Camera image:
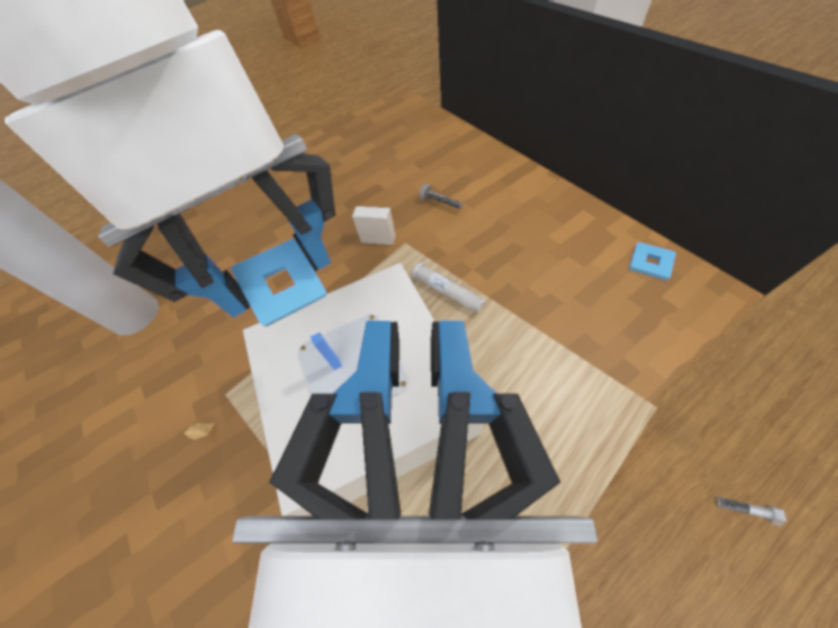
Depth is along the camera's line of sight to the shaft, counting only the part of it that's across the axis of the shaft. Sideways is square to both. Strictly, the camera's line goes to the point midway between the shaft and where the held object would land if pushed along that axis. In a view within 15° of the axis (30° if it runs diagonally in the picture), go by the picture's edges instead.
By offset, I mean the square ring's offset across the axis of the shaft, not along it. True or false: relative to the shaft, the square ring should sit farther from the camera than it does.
False
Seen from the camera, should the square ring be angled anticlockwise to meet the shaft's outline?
No
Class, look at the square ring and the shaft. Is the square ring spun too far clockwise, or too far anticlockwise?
anticlockwise
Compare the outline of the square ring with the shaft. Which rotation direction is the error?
Counterclockwise
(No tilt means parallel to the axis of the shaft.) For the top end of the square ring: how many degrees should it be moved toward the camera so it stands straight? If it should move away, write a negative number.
-21.5°
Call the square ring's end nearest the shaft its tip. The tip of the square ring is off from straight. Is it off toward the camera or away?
away
